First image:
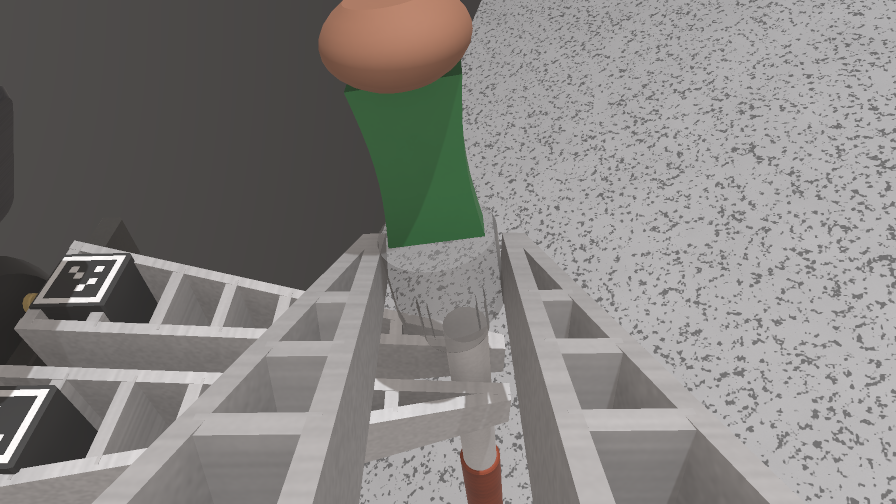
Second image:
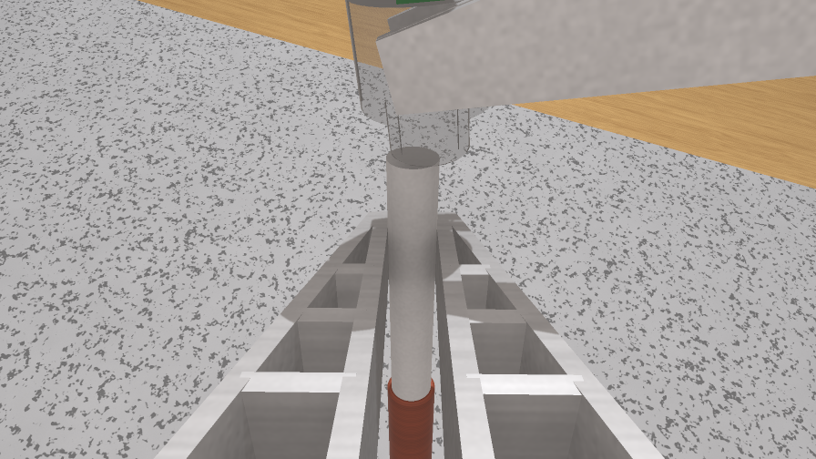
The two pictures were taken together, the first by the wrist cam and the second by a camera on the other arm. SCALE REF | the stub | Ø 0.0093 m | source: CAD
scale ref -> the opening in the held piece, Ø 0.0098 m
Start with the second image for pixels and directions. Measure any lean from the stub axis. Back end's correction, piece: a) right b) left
a
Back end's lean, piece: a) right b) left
b
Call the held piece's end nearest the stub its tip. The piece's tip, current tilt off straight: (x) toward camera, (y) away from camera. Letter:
y
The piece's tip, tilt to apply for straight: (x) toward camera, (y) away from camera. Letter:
x
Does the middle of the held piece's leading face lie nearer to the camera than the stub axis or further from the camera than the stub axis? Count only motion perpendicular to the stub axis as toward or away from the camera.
nearer
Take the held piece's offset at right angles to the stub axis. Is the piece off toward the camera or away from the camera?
toward the camera
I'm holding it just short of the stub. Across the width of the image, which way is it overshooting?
To the right.
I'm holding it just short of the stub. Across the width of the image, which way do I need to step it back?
To the left.
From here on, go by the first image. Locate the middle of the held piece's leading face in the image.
(456, 328)
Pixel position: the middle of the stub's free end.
(464, 324)
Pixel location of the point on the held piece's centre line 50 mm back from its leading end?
(407, 92)
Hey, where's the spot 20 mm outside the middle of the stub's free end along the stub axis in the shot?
(457, 255)
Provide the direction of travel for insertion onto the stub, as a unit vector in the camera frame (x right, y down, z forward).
[0.09, 0.71, 0.69]
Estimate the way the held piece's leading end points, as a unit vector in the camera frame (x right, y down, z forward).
[0.15, 0.76, 0.63]
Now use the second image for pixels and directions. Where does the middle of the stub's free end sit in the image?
(412, 157)
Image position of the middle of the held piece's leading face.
(429, 147)
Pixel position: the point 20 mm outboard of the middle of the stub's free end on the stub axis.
(413, 36)
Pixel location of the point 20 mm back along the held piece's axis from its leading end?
(421, 23)
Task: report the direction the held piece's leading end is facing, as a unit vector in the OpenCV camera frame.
[0.08, 0.80, 0.59]
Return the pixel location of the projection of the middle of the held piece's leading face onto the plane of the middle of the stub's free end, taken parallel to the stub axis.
(429, 161)
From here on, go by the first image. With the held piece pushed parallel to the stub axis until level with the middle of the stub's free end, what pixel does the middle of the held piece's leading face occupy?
(457, 335)
